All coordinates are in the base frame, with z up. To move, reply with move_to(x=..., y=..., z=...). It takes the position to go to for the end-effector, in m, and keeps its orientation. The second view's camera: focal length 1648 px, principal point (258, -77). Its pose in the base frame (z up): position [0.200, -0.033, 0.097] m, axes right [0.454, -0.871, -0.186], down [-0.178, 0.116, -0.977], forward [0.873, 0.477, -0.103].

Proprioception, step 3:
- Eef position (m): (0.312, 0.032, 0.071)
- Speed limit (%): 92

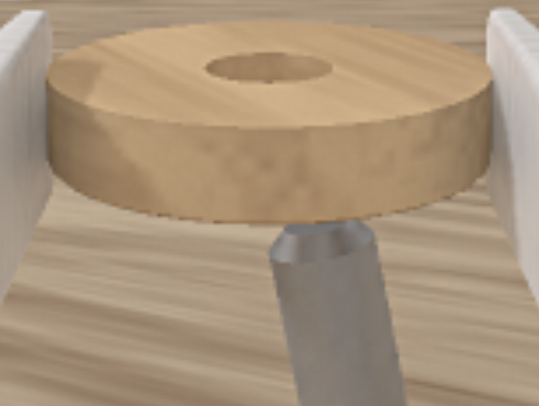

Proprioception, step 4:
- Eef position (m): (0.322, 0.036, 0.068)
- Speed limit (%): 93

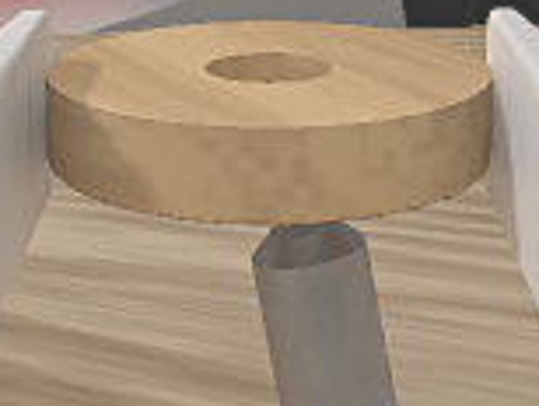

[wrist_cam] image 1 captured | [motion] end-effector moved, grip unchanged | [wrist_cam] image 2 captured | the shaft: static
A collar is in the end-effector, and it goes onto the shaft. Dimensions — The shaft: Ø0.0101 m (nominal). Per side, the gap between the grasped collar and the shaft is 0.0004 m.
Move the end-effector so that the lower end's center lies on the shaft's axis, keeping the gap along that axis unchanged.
move_to(x=0.323, y=0.034, z=0.068)
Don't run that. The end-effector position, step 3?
(0.312, 0.032, 0.071)
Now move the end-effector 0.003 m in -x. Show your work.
Now at (0.322, 0.036, 0.068)
Move by (-0.003, 0.000, 0.000)
x: 0.322 - 0.003 = 0.319
y: 0.036 + 0.000 = 0.036
z: 0.068 + 0.000 = 0.068
=> move_to(x=0.319, y=0.036, z=0.068)
